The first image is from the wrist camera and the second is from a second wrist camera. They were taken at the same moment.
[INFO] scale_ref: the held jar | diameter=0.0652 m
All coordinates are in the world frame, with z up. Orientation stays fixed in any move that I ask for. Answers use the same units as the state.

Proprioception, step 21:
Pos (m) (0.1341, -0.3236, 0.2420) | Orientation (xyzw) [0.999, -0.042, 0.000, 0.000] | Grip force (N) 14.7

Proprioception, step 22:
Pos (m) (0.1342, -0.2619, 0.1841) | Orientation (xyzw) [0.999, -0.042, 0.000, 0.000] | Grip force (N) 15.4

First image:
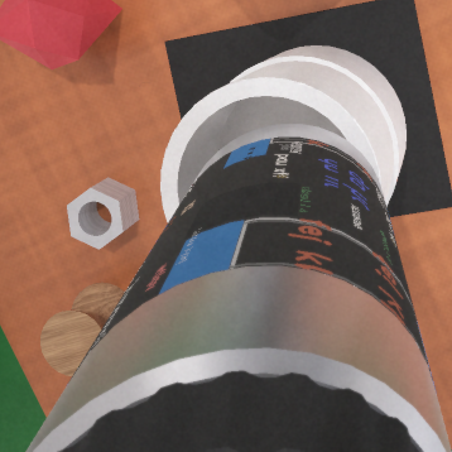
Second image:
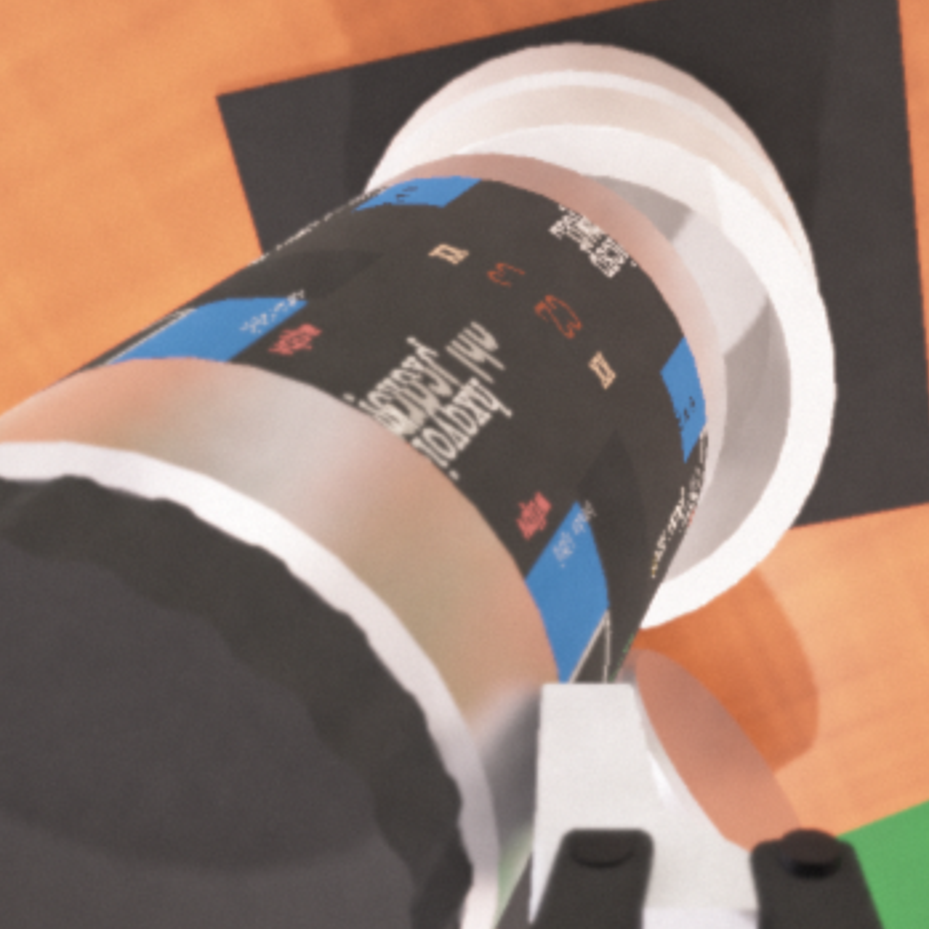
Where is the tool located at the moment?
(0.1342, -0.2619, 0.1841)

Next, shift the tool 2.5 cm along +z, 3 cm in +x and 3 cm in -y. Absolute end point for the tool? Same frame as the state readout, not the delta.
(0.1642, -0.2919, 0.2091)

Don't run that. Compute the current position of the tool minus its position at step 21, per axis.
(0.0001, 0.0617, -0.0579)

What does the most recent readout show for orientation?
[0.999, -0.042, 0.000, 0.000]
